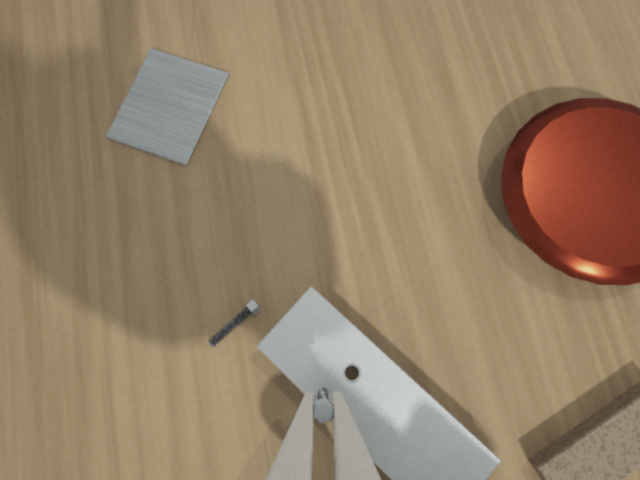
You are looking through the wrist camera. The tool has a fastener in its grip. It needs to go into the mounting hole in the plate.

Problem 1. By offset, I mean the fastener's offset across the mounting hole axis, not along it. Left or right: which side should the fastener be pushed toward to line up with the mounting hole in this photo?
right

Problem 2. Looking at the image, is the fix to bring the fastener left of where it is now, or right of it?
The fix is to bring it right.

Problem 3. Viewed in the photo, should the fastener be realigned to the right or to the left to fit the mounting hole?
Right

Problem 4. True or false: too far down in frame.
True

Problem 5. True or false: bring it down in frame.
False

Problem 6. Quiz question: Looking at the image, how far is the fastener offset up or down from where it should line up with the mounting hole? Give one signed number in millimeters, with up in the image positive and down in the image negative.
-6 mm

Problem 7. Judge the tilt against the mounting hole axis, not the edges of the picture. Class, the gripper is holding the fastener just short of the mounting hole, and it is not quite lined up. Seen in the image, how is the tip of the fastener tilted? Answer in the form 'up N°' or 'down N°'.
up 4°

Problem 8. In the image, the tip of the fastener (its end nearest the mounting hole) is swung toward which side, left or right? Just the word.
left

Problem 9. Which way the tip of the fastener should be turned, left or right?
It should be turned to the right.
